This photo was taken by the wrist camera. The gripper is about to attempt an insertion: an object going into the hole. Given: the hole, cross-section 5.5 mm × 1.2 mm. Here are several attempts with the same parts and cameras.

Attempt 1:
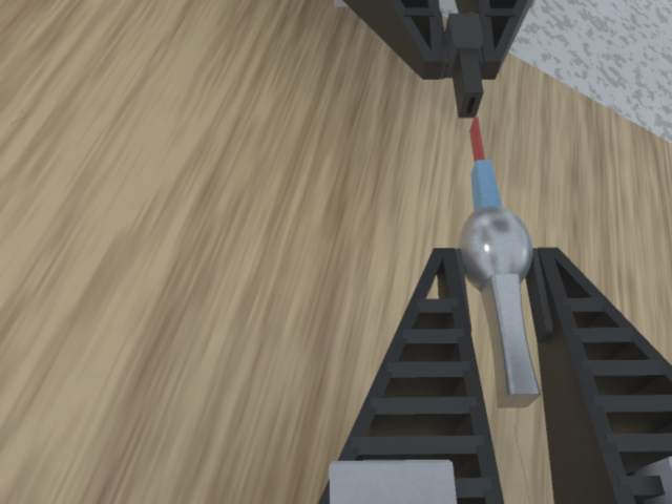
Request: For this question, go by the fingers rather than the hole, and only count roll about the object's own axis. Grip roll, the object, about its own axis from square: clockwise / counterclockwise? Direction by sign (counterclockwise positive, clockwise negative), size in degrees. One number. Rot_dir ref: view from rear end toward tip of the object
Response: 0

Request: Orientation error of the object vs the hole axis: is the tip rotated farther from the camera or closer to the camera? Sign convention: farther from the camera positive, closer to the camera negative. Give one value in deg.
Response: 0
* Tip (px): (473, 124)

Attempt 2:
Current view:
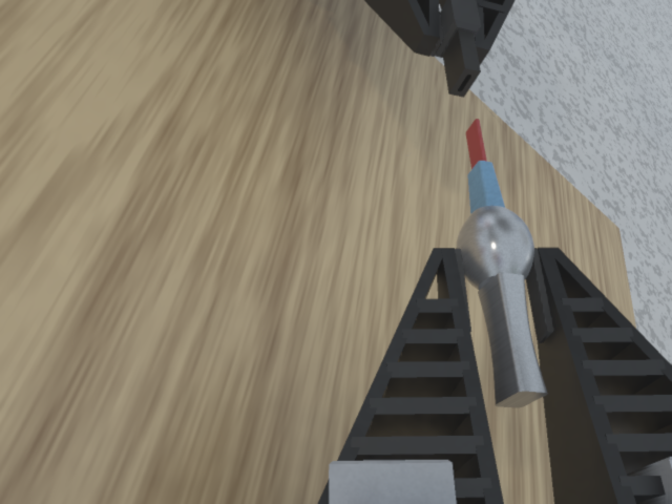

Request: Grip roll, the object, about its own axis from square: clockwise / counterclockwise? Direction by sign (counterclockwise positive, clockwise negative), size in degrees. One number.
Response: -16

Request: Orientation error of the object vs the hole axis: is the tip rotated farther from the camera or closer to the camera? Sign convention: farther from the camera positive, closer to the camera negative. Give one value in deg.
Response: 0
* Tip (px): (472, 126)
